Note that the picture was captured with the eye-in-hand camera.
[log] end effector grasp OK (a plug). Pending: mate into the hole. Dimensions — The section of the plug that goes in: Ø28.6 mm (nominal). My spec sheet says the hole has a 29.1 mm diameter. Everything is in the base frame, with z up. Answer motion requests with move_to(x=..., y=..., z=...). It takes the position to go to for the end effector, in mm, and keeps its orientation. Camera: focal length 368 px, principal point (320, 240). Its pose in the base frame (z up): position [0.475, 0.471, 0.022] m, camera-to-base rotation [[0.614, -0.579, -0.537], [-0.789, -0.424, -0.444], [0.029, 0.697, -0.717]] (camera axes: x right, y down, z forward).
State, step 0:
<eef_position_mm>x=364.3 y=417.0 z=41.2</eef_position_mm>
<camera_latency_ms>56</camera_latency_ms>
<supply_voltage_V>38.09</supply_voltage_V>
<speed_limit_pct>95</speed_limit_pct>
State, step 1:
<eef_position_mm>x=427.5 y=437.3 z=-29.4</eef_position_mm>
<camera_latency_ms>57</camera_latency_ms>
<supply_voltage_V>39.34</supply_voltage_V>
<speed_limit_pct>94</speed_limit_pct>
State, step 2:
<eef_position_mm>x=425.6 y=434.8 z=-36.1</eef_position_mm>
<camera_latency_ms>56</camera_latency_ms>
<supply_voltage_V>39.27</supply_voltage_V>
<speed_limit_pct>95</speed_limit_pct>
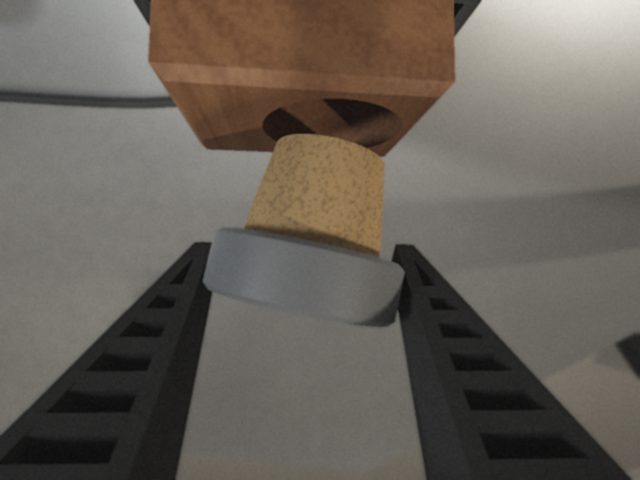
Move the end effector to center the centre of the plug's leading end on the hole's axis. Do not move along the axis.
move_to(x=427.4, y=436.1, z=-34.1)

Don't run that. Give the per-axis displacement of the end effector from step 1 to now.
x=-1.9 y=-2.5 z=-6.7
